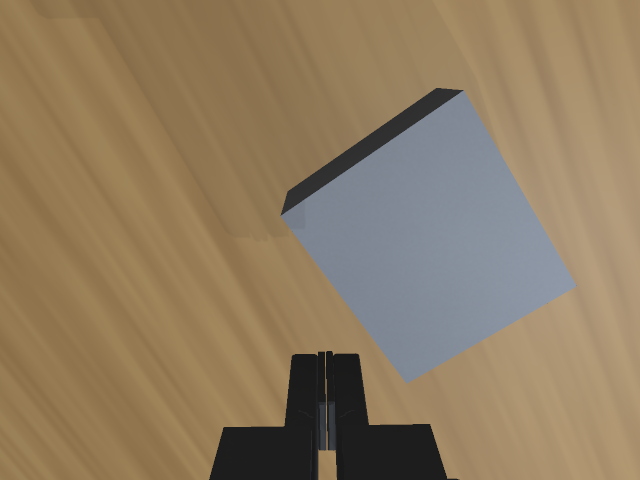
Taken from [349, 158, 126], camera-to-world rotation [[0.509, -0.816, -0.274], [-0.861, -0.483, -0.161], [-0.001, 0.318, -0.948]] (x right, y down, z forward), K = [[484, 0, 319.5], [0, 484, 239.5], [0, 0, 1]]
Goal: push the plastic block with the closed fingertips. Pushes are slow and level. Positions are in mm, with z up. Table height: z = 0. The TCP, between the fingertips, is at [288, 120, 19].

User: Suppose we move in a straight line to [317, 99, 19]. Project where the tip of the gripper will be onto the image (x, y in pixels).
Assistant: [460, 323]

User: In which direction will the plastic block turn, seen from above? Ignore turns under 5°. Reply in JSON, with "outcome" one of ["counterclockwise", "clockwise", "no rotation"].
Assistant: {"outcome": "counterclockwise"}

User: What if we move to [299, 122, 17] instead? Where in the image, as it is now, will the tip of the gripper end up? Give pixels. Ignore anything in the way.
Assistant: [343, 330]

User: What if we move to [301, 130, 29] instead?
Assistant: [321, 334]

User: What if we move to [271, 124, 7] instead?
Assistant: [284, 384]

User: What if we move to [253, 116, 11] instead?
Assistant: [277, 448]

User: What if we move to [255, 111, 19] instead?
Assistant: [293, 473]
